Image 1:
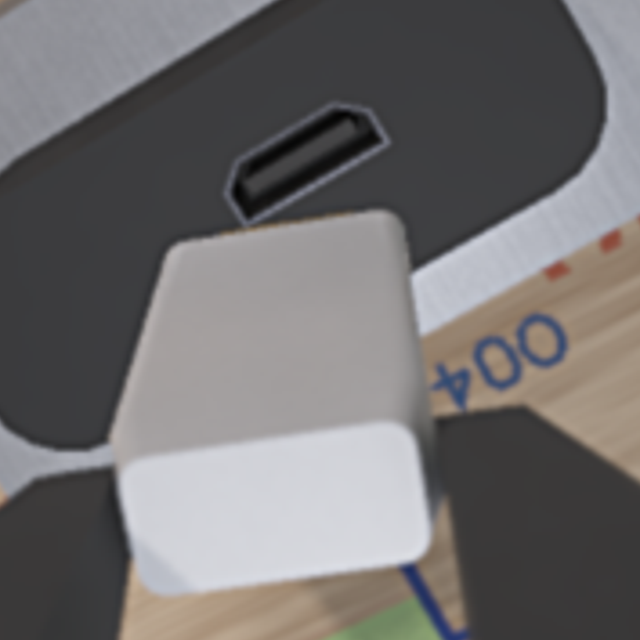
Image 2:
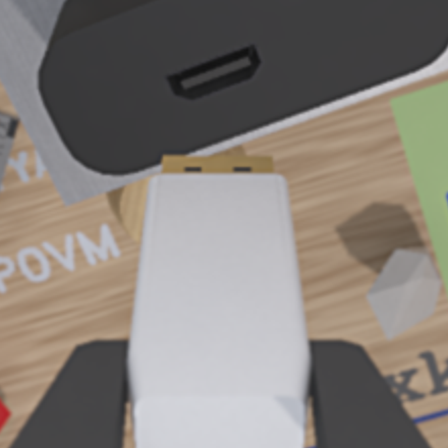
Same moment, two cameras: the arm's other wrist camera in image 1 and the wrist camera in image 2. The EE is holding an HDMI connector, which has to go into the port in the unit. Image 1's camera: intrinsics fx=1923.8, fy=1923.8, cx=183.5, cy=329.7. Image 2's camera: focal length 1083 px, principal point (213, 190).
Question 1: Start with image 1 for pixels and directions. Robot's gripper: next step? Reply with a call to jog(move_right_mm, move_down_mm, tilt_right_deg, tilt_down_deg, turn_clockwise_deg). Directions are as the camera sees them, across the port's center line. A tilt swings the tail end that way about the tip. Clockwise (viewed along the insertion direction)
jog(-0.2, 0.2, -1, 0, -21)
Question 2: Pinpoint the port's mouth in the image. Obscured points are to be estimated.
(300, 158)
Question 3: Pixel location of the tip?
(292, 250)
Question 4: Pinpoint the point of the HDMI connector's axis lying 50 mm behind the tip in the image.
(275, 503)
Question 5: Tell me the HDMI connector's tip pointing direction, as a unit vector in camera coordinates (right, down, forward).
[0.07, -0.29, 0.95]
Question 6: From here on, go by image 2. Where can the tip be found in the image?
(217, 170)
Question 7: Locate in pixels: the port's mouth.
(215, 75)
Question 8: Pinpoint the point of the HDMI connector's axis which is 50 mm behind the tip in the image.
(219, 423)
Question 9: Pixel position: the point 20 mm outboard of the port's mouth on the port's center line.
(217, 127)
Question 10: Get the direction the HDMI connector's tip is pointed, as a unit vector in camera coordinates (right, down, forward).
[0.00, -0.46, 0.89]
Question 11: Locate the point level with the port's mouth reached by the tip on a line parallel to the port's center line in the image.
(214, 75)
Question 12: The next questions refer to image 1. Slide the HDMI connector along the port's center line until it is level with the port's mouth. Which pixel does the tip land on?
(302, 157)
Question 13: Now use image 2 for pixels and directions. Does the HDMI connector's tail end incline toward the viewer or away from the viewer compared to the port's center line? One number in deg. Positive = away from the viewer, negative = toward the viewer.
0
